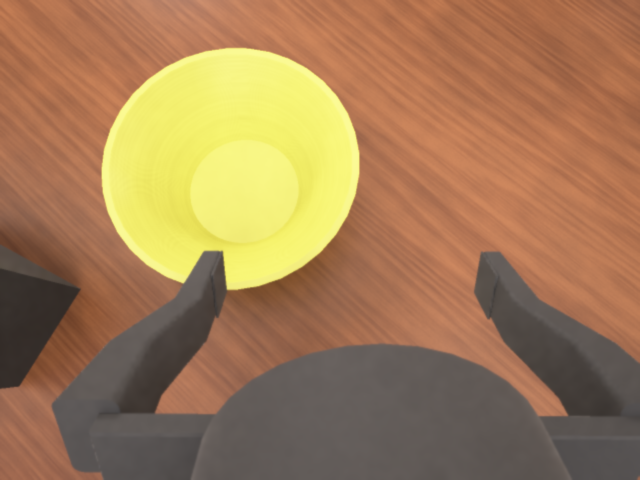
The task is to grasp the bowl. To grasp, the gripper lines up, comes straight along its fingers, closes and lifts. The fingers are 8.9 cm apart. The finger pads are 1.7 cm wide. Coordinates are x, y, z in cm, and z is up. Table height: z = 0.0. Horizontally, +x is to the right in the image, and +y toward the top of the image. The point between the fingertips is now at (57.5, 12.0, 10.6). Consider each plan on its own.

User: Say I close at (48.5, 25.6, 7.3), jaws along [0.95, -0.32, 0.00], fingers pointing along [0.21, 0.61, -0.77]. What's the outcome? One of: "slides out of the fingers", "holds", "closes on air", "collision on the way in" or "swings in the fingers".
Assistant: closes on air

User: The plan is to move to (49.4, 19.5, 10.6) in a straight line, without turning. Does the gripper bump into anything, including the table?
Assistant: No.

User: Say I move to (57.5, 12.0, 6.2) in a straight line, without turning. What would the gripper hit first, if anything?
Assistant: Nothing
